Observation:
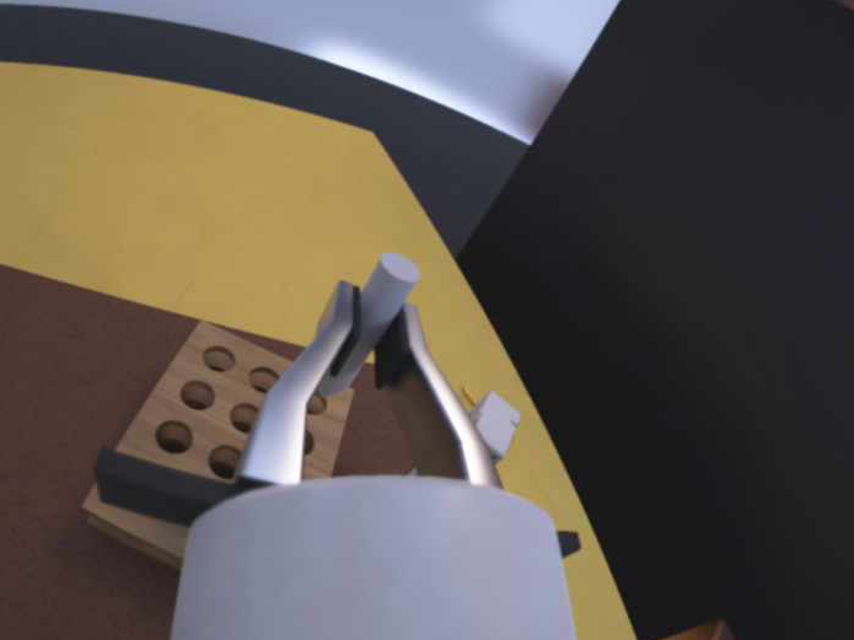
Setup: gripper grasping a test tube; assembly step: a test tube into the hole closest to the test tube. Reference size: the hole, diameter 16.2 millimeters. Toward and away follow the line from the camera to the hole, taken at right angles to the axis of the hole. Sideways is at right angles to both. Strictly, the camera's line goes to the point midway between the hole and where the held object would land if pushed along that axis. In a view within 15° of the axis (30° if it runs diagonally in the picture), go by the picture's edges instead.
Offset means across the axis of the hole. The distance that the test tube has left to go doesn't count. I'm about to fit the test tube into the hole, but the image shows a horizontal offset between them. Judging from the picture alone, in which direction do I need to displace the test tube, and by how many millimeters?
Right, 0.9 mm.

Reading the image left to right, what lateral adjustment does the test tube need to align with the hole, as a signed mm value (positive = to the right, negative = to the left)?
+0.9 mm

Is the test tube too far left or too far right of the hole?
left
